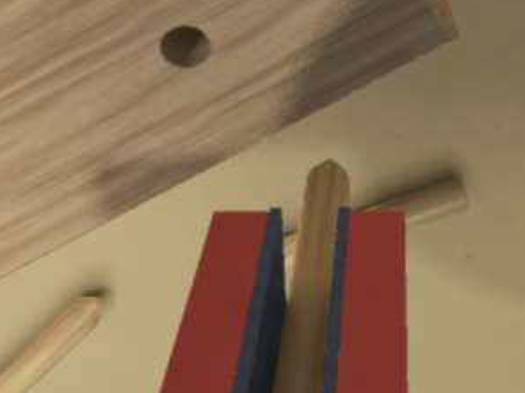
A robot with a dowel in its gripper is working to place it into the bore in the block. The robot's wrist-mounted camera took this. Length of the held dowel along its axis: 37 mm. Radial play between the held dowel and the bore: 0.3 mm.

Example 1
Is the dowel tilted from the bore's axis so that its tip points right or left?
right

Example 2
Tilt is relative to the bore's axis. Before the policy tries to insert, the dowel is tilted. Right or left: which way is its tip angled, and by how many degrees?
Right, 5.7 degrees

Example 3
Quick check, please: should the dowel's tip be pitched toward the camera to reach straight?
Yes

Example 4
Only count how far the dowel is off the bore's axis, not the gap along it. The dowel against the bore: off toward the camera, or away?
away

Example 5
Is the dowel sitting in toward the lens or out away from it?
out

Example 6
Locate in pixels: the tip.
[330, 163]

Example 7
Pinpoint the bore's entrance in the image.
[185, 48]

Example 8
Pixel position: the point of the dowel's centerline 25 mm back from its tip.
[307, 359]

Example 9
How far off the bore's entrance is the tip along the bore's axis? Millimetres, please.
4 mm

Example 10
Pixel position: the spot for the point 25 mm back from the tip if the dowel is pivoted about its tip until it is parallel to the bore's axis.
[333, 369]

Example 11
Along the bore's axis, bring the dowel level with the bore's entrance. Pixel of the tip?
[329, 140]

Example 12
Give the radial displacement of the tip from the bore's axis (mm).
22 mm
